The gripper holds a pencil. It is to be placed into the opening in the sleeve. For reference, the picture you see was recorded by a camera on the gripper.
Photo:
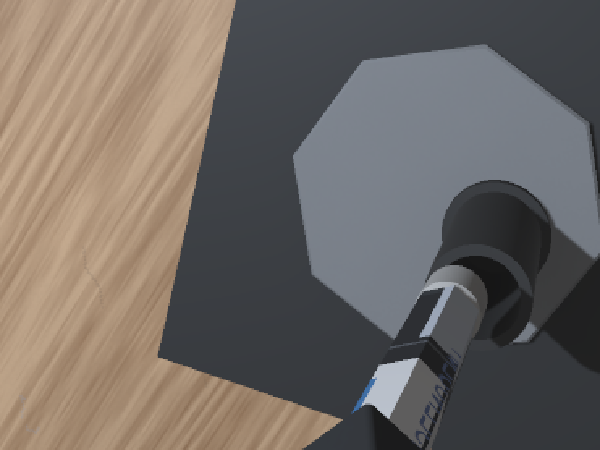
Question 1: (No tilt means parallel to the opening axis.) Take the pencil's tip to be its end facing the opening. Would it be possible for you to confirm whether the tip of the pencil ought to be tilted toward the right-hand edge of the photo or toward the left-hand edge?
It ought to be tilted toward the left-hand edge.

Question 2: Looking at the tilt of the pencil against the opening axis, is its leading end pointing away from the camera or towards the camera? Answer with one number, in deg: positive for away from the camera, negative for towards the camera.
1.4

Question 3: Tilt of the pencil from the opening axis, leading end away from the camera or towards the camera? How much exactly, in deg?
1.4 degrees away

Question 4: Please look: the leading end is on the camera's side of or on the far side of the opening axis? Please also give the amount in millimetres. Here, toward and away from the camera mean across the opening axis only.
2.8 mm to the camera's side

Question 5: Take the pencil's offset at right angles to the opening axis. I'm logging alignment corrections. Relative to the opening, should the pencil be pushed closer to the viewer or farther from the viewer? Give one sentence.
It should be pushed farther from the viewer.

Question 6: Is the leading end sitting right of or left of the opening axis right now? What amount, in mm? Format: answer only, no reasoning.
3.5 mm left
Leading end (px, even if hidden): [456, 295]
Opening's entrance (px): [477, 297]
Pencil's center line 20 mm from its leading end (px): [434, 341]
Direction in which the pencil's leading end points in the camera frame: [0.21, -0.06, 0.98]
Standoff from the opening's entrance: 9.0 mm
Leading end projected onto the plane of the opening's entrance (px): [463, 276]
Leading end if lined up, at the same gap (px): [471, 318]
